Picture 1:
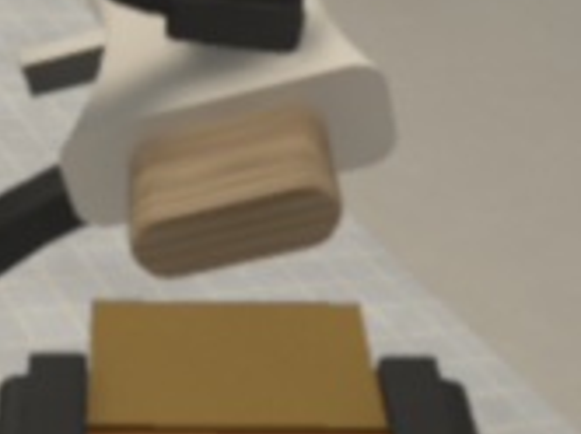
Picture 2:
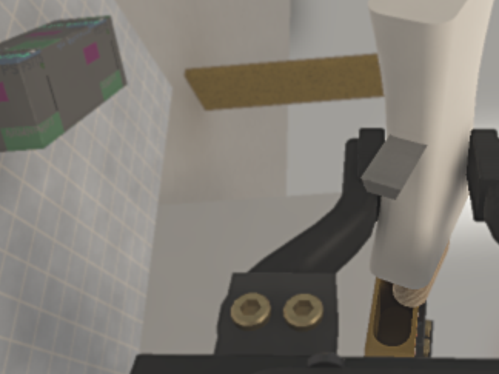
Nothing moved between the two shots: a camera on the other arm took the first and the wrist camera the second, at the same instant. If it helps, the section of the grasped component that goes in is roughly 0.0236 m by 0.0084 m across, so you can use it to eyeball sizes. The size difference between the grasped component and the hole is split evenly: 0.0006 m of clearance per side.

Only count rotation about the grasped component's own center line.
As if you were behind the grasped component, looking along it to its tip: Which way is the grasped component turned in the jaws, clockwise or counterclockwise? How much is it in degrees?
clockwise, 23°

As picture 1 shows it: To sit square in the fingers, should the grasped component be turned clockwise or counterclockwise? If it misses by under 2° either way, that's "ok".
clockwise

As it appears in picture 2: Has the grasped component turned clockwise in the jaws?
yes
